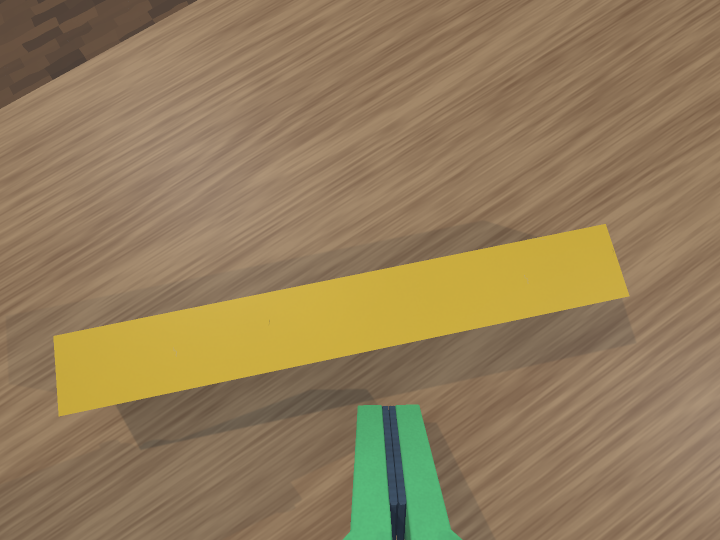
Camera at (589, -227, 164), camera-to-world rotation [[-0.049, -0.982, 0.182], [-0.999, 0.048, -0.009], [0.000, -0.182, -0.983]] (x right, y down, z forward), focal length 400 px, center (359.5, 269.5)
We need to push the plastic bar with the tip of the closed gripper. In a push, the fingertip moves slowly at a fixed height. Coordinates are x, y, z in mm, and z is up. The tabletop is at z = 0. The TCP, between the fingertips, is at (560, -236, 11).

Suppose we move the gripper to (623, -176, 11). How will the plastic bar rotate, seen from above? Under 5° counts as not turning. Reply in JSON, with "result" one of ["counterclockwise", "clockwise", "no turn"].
{"result": "clockwise"}
